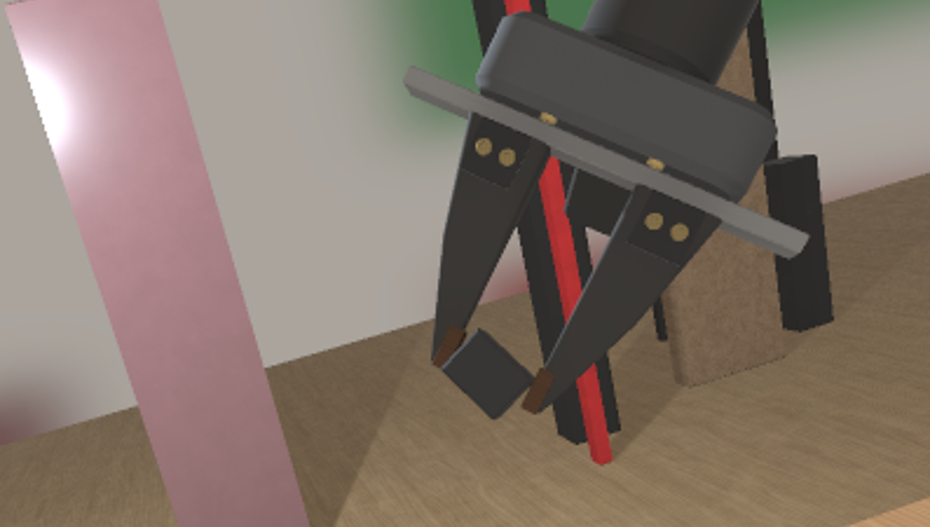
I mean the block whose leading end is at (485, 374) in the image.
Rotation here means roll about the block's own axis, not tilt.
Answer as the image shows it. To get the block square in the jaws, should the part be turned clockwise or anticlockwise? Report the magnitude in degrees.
17° anticlockwise
